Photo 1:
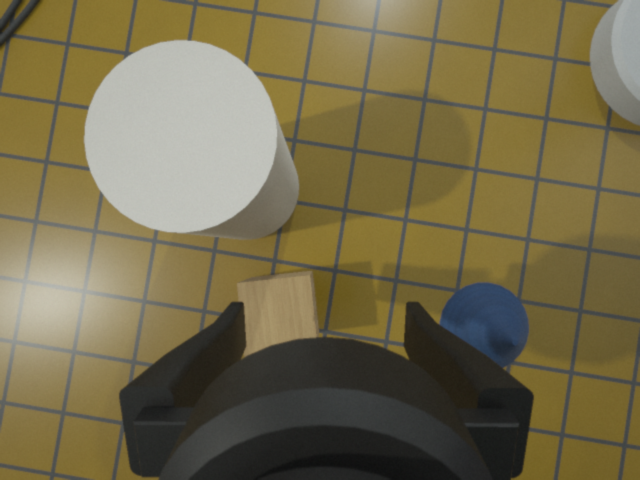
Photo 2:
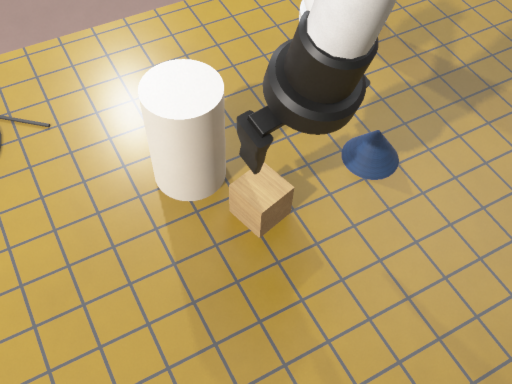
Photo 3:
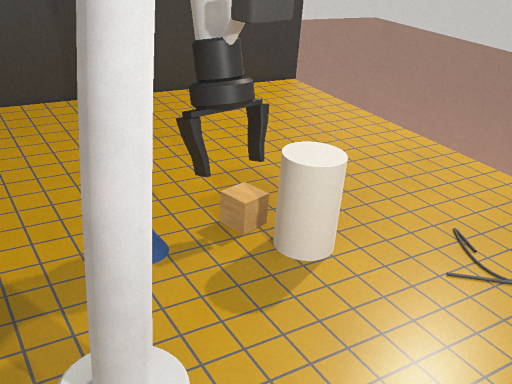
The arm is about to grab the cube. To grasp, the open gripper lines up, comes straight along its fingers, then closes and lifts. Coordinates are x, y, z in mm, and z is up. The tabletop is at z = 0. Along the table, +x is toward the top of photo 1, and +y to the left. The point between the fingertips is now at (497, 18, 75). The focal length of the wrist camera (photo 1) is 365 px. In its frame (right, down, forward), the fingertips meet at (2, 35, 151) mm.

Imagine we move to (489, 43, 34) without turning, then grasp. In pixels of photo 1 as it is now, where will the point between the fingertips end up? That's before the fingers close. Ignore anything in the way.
(276, 323)

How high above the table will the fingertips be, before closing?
34 mm

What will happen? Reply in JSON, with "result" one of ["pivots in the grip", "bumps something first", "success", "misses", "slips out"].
{"result": "success"}

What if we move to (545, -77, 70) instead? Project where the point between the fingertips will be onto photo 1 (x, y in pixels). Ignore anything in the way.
(546, 211)

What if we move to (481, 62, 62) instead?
(227, 355)

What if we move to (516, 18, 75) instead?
(324, 280)

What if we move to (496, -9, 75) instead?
(389, 328)
